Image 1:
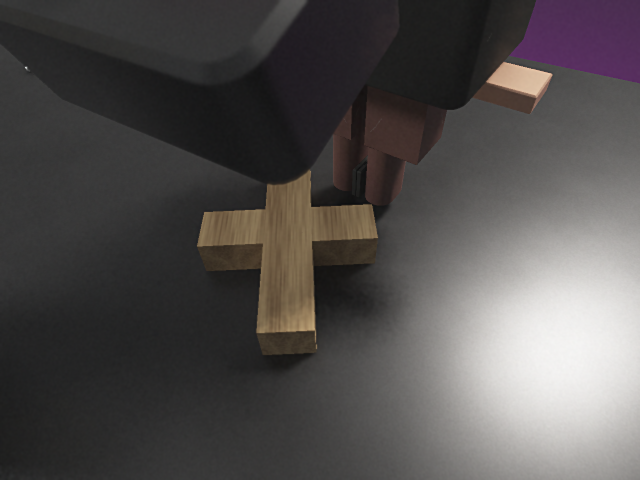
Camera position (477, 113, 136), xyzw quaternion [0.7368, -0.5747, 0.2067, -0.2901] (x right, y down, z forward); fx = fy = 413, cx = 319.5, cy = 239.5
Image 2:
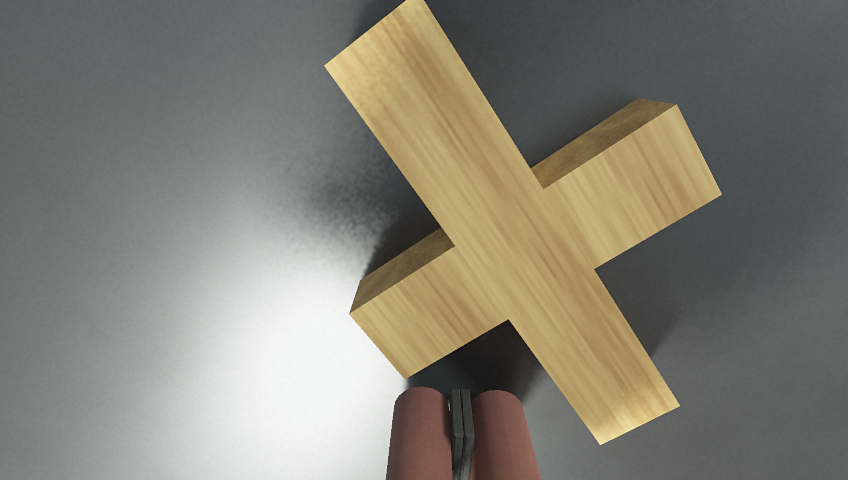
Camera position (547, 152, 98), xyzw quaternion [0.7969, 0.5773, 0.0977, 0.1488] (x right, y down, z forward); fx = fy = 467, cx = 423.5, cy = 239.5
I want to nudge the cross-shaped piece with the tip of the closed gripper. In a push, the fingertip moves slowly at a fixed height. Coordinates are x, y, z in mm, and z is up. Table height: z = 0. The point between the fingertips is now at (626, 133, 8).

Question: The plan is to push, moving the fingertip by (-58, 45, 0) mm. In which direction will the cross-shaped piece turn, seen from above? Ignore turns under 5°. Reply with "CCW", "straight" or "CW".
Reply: CCW

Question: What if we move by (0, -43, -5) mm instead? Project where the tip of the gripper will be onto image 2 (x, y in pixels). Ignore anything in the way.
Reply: (301, 446)

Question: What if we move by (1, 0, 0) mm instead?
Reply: (458, 426)

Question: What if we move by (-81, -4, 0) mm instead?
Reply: (311, 94)

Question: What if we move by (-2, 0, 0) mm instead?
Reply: (454, 416)

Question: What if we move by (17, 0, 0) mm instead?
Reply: (477, 474)

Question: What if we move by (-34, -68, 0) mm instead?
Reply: (140, 383)
